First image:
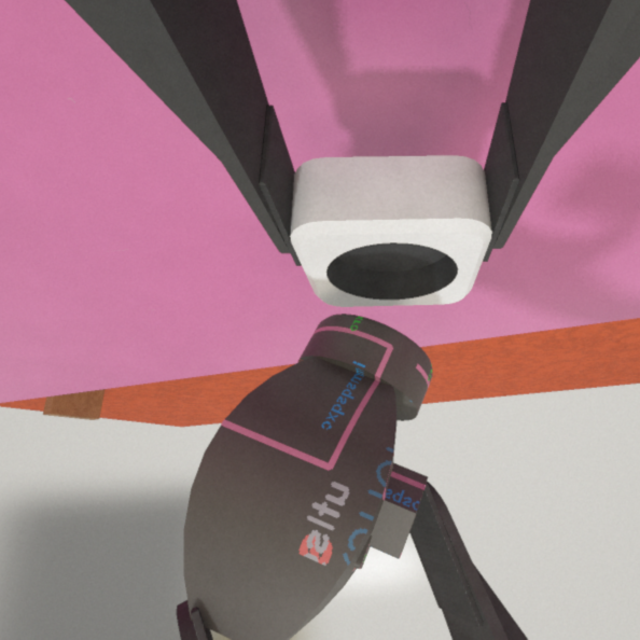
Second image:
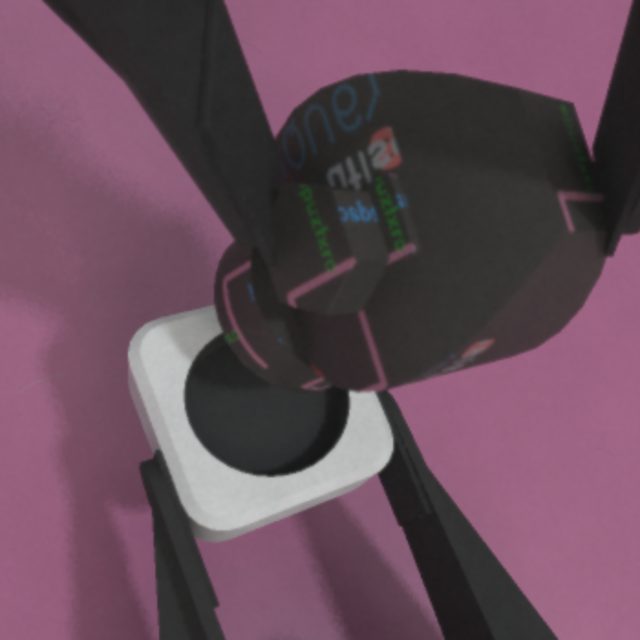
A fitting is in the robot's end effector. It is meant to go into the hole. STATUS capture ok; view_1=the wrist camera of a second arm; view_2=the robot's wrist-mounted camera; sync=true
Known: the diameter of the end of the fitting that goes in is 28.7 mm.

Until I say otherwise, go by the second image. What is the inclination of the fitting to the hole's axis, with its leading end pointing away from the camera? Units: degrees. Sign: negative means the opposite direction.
-10
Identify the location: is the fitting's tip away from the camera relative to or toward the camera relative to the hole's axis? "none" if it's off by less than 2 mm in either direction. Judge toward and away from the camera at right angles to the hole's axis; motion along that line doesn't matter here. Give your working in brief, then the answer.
The second image: leading end at [287, 312], hole at [270, 397]
The first image: leading end at [376, 348], hole at [392, 275]
Let g be the gap along the axis, d the offset away from the second image's camera, and s the offset to the right in the second image
s ≈ -3.8 mm
In the second image it looks 13.8 mm out along the axis: 0.34 g + 0.94 d + 0.04 s = 13.8
In the first image it looks 16.9 mm out along the axis: 0.9 g + 0.3 d - 0.3 s = 16.9
Solving: g = 14.3 mm, d = 9.7 mm
So: Away
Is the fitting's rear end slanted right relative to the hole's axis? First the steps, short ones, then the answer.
Leading end at [287, 312]
50 mm back along its center line: [522, 188]
If it were straight, that would be at [370, 131]
The difference has a component of 167.2 px right
At about 8.47 px/mm, that's 167.2 / 8.47 = 19.7 mm
Its rear end leans asin(19.7 / 50) = 23° that way, so its leading end points left
So: Yes
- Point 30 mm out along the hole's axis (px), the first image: [396, 411]
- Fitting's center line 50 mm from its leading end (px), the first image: [266, 584]
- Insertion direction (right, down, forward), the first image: [-0.04, -0.94, 0.34]
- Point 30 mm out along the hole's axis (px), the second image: [304, 334]
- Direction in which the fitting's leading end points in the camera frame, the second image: [-0.75, 0.26, 0.60]
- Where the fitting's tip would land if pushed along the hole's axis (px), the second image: [273, 343]
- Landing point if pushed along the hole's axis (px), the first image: [375, 292]
